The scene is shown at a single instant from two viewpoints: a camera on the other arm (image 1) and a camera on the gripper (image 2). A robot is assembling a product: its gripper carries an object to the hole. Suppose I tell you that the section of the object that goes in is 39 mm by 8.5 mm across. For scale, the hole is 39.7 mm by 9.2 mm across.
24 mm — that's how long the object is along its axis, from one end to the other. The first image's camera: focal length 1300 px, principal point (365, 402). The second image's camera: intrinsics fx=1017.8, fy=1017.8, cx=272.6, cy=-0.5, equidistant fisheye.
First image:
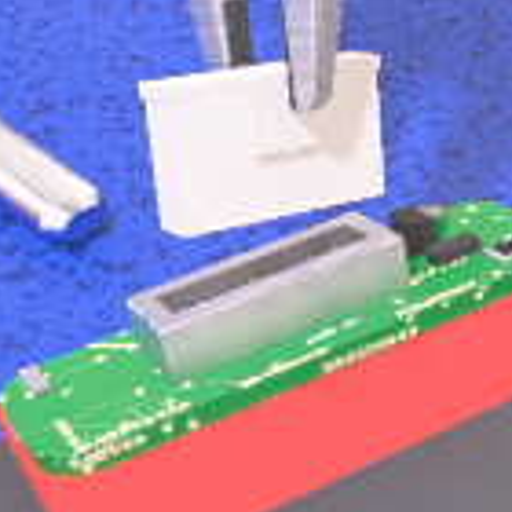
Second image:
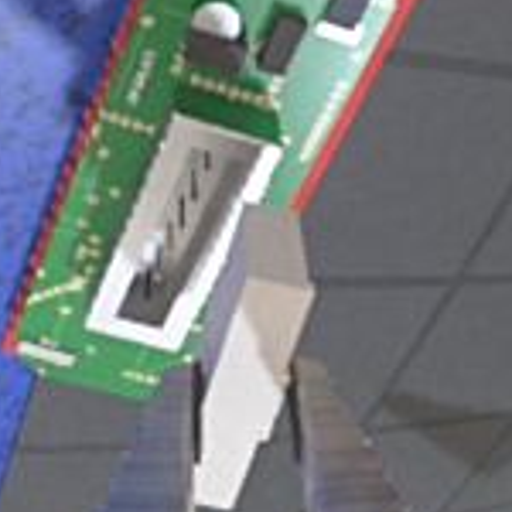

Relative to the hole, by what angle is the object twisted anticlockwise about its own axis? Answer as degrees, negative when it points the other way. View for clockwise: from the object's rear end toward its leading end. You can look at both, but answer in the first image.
+6

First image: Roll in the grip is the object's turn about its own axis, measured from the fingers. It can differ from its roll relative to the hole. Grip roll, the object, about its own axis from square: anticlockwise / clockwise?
clockwise

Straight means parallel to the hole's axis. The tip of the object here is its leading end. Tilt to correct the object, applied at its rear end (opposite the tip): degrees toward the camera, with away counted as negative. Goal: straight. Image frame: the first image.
9°

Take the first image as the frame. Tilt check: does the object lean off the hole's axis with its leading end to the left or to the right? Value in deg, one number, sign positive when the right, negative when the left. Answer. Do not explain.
-7

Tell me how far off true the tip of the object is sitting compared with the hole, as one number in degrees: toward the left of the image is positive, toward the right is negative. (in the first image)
7°

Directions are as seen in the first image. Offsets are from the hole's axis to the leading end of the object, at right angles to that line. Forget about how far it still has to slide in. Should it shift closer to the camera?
No
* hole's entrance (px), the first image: (263, 266)
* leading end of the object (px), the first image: (276, 212)
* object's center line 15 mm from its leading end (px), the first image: (267, 123)
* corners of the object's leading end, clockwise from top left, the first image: (161, 229), (357, 188), (384, 195), (184, 238)
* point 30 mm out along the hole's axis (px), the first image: (226, 108)
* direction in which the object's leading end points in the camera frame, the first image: [0.07, 0.93, 0.37]
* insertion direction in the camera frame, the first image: [0.17, 0.84, 0.51]
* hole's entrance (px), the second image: (175, 245)
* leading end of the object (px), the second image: (234, 310)
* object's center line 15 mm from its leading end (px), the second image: (236, 365)
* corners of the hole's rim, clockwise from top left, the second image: (191, 146), (246, 163), (162, 330), (113, 317)
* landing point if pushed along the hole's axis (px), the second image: (231, 255)
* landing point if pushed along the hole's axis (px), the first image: (291, 280)

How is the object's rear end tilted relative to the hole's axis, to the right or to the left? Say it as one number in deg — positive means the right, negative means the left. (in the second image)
-1

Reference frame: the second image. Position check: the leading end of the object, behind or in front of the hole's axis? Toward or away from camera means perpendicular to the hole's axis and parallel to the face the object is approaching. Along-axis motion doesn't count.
behind

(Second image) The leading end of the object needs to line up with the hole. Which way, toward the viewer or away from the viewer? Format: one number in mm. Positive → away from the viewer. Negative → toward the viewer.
-2.5
